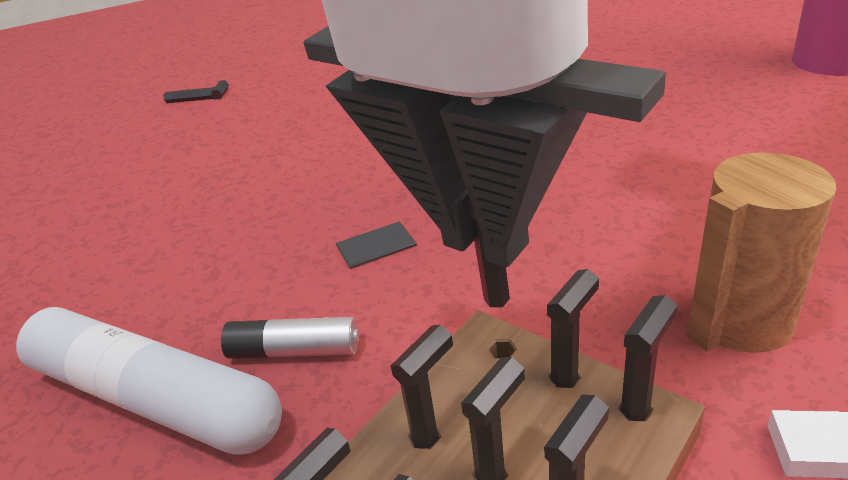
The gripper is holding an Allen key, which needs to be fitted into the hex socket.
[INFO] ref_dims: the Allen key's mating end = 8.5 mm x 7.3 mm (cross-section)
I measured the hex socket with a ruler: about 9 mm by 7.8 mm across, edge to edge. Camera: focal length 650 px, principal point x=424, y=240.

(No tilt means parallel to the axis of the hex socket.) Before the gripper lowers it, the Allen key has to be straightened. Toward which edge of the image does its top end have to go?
Right
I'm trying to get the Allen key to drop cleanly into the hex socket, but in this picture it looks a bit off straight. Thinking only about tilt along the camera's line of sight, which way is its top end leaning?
Toward the camera
